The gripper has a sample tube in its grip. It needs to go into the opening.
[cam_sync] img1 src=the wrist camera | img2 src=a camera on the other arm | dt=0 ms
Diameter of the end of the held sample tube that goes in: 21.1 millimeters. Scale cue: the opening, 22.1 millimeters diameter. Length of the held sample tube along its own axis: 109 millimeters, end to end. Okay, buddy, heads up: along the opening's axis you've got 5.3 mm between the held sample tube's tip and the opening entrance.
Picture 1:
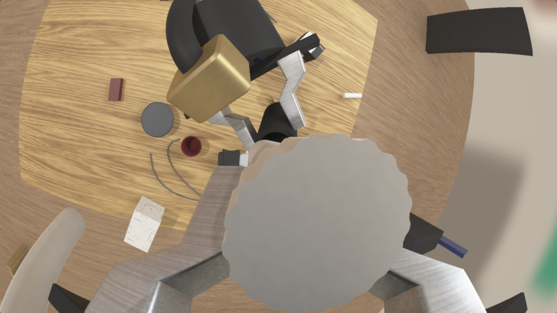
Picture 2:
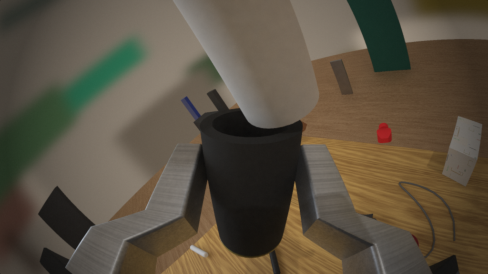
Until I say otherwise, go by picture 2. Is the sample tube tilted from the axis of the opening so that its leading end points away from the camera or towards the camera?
away
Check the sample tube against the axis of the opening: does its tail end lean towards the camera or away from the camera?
towards
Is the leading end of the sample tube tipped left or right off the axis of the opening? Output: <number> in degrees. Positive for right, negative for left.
22
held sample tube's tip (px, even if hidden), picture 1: (264, 156)
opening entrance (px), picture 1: (276, 146)
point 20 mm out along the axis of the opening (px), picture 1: (273, 164)
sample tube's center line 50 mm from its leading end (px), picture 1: (273, 168)
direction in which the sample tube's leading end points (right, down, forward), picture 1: [-0.15, -0.10, 0.98]
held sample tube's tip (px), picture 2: (281, 102)
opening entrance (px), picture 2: (251, 120)
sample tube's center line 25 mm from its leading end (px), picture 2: (241, 15)
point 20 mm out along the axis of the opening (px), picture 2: (250, 47)
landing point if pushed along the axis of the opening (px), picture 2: (280, 121)
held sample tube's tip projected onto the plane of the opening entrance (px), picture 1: (265, 151)
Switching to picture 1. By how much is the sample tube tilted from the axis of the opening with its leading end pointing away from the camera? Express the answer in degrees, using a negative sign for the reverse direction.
30
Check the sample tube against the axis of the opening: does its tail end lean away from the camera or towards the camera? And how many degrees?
towards, 30°
